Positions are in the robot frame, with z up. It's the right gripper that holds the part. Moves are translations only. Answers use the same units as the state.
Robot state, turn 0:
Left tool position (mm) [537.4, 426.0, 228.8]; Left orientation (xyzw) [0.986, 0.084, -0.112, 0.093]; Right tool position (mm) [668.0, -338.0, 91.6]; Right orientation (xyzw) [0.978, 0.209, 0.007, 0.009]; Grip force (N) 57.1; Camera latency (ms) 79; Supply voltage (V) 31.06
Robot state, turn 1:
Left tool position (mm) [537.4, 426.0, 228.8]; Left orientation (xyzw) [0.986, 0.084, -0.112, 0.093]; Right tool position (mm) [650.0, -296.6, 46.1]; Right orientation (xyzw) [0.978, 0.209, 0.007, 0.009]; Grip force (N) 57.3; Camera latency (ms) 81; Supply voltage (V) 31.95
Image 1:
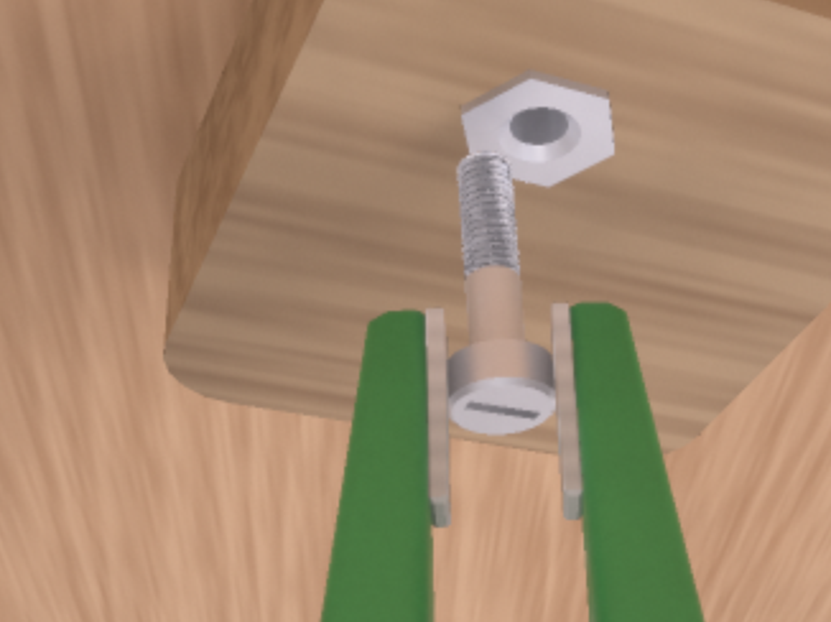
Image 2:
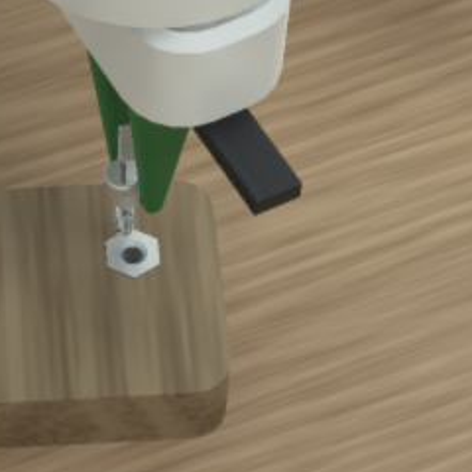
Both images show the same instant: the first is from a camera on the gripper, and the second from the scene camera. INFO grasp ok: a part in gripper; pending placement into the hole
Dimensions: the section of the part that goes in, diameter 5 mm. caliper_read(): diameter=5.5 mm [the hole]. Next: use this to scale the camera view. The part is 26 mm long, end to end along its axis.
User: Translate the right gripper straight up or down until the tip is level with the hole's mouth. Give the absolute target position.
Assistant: [650.0, -296.6, 42.4]
